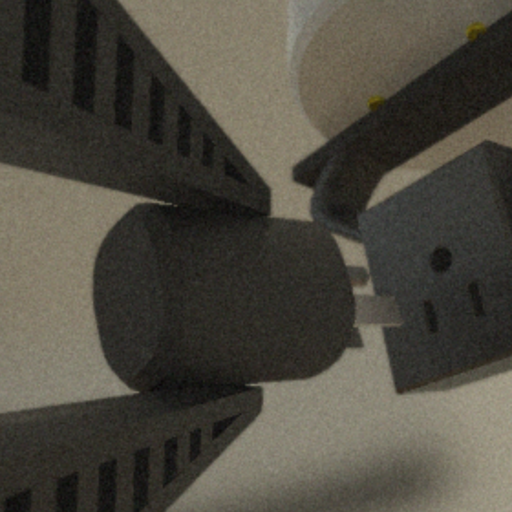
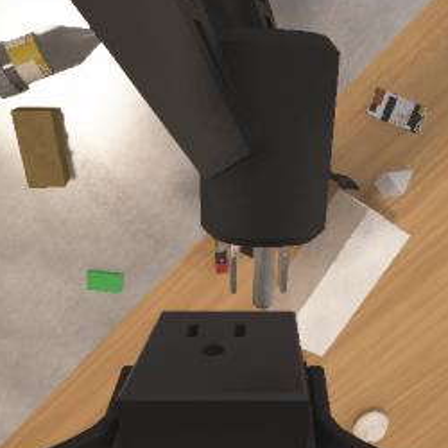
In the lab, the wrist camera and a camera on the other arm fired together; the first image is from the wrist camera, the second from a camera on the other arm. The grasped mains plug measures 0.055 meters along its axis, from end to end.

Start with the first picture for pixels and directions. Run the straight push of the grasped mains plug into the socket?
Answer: Not yet. Roll the grasped mains plug 7° clockwise, as seen from its rear end. Move the grasped mains plug 4.5 mm up in the image and 10.9 mm closer to the camera. Then slide it straight in.
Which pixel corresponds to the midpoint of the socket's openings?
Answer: x=446, y=285
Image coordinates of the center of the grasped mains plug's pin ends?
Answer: x=371, y=301
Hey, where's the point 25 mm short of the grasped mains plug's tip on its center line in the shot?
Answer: x=276, y=300
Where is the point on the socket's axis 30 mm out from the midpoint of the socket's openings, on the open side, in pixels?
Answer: x=345, y=277
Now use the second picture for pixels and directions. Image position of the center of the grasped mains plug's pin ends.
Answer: x=259, y=296
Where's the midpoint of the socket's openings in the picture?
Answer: x=214, y=338
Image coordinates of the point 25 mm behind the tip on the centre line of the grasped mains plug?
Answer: x=262, y=193
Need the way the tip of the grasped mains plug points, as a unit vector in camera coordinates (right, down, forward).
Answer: [-0.03, 0.91, 0.41]
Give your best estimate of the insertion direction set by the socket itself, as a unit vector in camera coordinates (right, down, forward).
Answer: [0.00, 0.91, 0.42]
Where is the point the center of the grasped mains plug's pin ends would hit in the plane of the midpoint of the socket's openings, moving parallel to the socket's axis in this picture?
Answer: x=259, y=338
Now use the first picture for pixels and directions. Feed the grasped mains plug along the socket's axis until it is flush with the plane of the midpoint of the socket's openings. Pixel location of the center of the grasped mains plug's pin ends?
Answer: x=407, y=303
